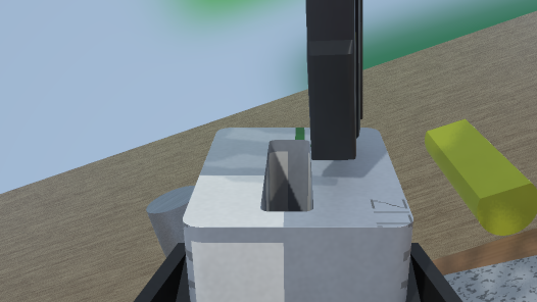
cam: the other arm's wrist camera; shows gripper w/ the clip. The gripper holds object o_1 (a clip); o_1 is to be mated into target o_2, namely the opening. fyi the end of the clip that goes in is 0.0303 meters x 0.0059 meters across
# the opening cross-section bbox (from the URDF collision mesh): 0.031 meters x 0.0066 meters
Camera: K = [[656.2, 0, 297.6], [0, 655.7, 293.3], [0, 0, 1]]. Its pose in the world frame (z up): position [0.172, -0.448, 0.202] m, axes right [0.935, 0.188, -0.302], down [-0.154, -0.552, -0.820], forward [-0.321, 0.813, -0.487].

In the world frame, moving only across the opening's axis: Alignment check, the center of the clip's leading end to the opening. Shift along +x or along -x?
-x
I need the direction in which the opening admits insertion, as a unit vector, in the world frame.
[-0.29, -0.08, -0.95]
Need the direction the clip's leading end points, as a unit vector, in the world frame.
[-0.24, -0.12, -0.96]
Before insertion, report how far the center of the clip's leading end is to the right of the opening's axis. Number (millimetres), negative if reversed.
7.5
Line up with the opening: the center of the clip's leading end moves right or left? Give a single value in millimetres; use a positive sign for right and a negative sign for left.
-7.5
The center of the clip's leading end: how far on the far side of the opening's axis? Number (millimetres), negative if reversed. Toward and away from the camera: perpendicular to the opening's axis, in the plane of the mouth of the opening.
7.1
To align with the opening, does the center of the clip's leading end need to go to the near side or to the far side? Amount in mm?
7.1 mm to the near side
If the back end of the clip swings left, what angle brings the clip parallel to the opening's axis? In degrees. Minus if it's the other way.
-2.7
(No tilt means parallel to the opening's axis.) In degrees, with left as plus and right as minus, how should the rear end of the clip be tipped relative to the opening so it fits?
-2.7°
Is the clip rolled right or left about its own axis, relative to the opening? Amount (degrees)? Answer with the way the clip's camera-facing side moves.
7.1° left
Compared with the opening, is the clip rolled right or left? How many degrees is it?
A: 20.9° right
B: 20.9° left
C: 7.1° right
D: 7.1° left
D
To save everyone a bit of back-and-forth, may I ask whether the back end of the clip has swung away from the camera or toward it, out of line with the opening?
Away
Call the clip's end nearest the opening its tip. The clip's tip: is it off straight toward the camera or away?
Toward, by 2.5°.
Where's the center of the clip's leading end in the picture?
(340, 135)
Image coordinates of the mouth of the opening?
(288, 170)
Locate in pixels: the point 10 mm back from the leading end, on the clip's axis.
(338, 65)
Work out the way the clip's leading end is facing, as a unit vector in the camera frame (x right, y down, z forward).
[0.05, 0.89, 0.45]
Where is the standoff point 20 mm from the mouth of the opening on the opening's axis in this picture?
(287, 20)
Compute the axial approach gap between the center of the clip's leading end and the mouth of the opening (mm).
3.2
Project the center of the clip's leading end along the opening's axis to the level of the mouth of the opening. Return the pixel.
(339, 155)
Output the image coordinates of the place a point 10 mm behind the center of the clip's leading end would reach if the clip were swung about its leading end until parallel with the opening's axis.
(342, 66)
